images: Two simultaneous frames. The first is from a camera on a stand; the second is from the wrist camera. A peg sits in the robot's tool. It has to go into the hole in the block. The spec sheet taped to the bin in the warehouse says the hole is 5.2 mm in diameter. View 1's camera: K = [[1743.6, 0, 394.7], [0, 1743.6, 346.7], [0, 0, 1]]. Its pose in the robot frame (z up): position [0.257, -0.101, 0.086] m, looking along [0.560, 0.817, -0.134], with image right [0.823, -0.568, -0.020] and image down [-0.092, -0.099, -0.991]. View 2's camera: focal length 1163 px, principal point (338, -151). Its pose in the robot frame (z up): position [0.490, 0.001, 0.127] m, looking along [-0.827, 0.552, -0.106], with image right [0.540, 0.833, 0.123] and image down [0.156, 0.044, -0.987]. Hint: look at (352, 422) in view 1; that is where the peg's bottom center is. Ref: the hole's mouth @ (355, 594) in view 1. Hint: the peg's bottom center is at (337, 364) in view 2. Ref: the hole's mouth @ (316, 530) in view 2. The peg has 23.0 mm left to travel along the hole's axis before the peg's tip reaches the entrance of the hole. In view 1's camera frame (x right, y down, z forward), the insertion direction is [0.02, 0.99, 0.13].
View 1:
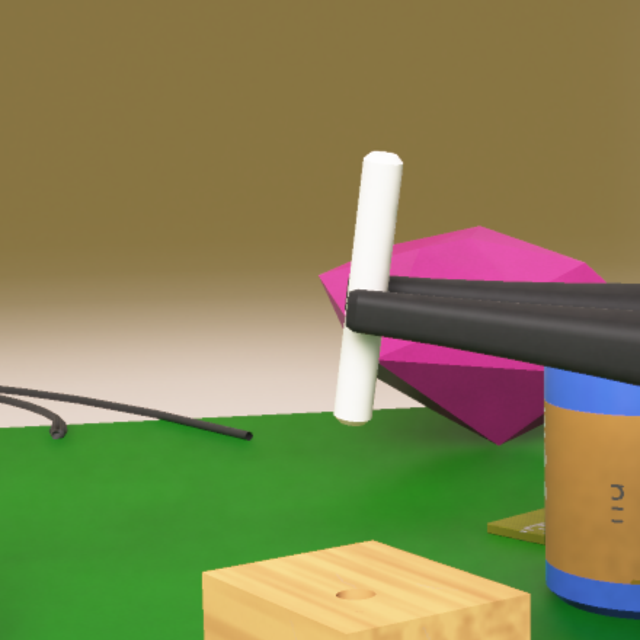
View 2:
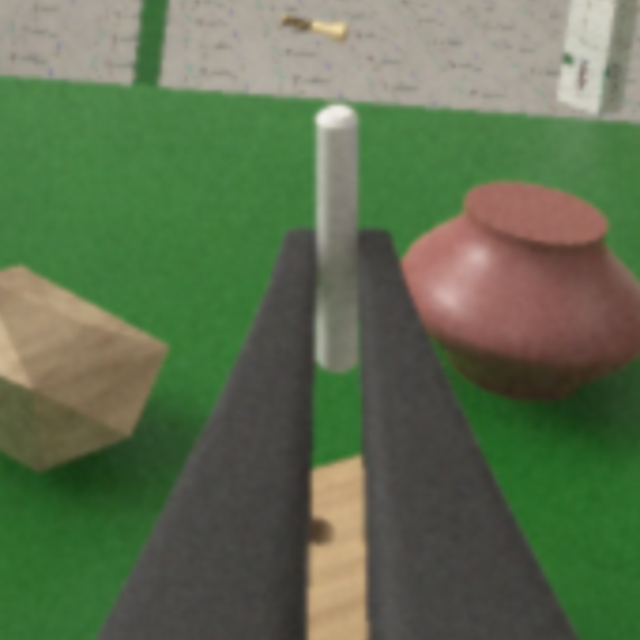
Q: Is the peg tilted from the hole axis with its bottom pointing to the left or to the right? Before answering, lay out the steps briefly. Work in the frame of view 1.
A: Bottom at (352, 422)
30 mm back along its center line: (379, 194)
If it were straight, that would be at (346, 189)
The difference has a component of 32.6 px to the right
At about 7.92 px/mm, that's 32.6 / 7.92 = 4.1 mm
Its rear end leans asin(4.1 / 30) = 8° that way, so its bottom points to the left
Answer: left
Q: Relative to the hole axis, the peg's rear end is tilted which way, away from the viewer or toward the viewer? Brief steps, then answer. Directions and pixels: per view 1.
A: If it were straight, the peg would be seen about 80° from end-on
It's seen about 73° from end-on
Its rear end leans 80 - 73 = 7° toward the viewer, so its bottom points away from the viewer
Answer: toward
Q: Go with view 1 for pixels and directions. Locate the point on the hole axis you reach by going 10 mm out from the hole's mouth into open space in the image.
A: (354, 520)
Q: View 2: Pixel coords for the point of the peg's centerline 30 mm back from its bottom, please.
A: (337, 150)
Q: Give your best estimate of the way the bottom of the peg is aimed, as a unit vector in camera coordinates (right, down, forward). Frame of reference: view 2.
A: [0.00, 0.97, 0.24]
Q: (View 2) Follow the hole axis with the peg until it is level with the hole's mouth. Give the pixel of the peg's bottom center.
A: (316, 531)
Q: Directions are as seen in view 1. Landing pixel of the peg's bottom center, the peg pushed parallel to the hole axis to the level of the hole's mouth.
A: (356, 594)
